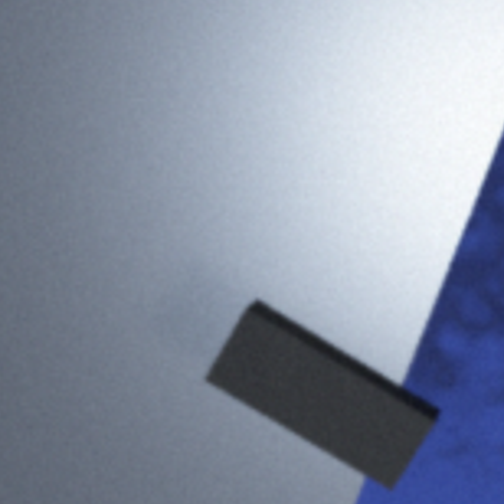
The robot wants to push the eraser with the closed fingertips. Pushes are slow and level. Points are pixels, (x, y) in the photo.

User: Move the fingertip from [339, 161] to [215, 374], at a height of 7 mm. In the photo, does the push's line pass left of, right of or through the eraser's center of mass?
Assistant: Left of it

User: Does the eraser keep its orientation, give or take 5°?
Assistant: No.
